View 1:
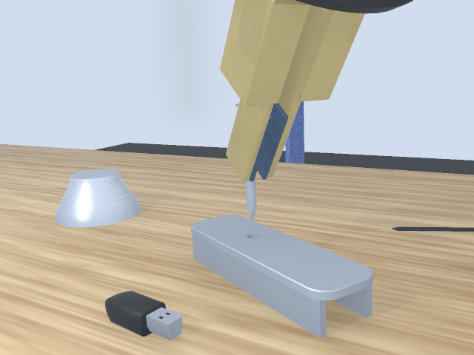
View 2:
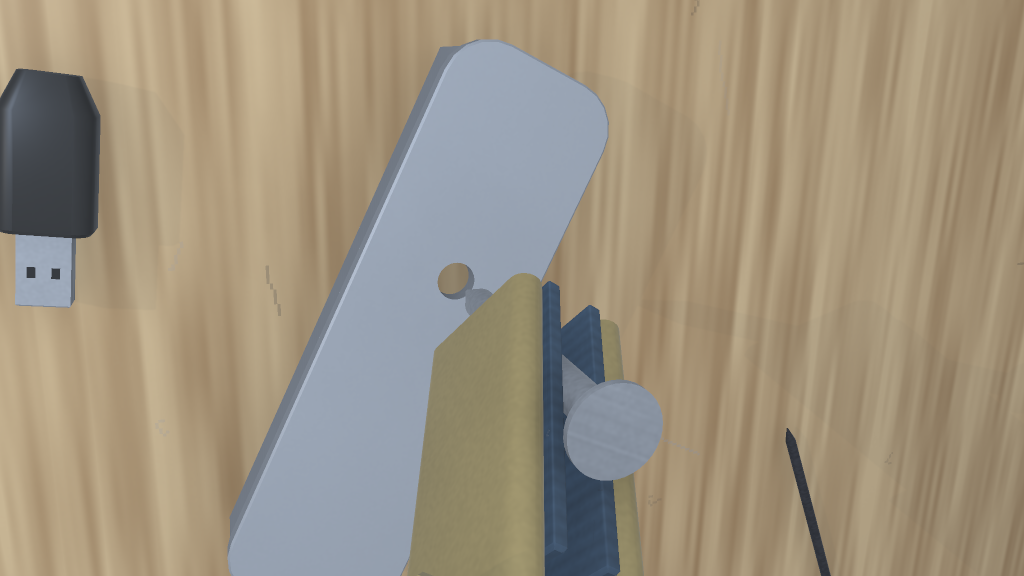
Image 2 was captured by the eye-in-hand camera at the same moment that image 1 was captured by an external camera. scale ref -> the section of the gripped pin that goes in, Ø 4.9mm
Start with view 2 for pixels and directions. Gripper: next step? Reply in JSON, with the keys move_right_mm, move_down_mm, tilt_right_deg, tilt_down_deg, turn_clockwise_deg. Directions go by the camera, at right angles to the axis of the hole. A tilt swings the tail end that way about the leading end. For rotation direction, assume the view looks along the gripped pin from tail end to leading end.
{"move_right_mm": 0.2, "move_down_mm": 0.2, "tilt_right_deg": 0, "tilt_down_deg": 0, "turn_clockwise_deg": 0}
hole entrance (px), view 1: [253, 236]
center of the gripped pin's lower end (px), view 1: [252, 221]
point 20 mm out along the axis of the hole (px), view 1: [252, 197]
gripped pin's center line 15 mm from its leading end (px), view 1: [251, 191]
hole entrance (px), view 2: [456, 281]
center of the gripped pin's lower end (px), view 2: [467, 291]
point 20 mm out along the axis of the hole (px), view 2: [490, 313]
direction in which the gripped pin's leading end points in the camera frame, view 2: [-0.30, -0.25, 0.92]
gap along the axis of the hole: 8 mm
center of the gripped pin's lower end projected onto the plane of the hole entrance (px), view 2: [455, 280]
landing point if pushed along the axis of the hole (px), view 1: [253, 236]

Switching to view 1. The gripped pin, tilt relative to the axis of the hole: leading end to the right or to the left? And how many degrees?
0°
